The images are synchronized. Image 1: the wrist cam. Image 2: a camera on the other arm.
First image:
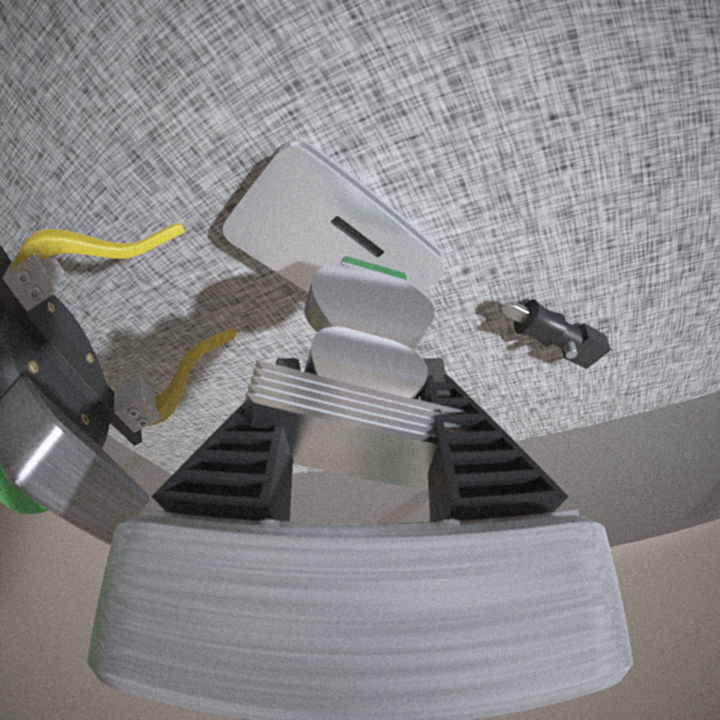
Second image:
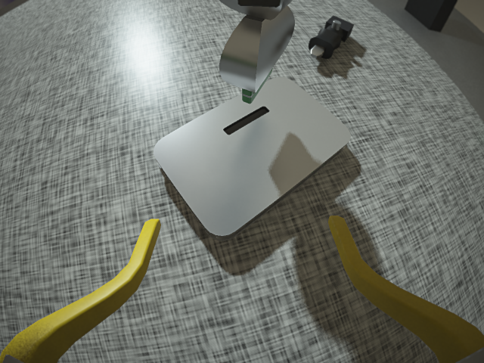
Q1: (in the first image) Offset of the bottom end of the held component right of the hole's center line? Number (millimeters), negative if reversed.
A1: 8

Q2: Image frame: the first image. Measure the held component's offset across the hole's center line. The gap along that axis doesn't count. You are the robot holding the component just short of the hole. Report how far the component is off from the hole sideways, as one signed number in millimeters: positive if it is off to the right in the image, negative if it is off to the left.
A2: +8 mm

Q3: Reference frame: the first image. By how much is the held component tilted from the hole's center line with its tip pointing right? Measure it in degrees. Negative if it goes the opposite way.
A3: 1

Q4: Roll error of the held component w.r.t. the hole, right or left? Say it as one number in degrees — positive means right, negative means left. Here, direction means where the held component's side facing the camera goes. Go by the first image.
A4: -26

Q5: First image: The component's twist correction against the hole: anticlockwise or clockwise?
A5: The twist correction is clockwise.

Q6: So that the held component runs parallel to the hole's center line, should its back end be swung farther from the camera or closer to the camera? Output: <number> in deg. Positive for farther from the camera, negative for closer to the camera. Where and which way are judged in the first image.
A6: 1

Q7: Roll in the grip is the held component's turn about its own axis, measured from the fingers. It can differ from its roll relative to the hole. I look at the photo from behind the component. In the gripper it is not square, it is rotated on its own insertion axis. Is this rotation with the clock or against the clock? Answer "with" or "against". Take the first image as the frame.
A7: with

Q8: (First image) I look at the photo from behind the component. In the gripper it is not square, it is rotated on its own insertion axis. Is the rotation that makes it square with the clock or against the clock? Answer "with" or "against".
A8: against

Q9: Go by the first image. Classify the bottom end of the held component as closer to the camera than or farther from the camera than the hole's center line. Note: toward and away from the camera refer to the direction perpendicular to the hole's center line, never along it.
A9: Farther

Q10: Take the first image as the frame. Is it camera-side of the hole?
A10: No.
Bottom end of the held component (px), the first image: [374, 268]
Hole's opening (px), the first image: [358, 237]
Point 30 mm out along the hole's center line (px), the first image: [350, 285]
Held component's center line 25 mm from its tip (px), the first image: [368, 313]
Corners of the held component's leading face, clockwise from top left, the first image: [344, 255], [406, 273], [402, 281], [341, 263]
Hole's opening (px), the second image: [247, 119]
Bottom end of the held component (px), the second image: [257, 85]
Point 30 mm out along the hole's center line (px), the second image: [251, 71]
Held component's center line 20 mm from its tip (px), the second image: [261, 50]
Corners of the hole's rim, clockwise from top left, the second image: [222, 129], [264, 105], [270, 111], [228, 135]
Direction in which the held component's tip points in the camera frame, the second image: [-0.02, 0.43, 0.90]
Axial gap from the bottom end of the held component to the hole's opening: 16 mm
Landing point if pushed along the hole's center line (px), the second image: [255, 109]
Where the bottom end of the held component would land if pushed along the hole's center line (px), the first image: [376, 243]
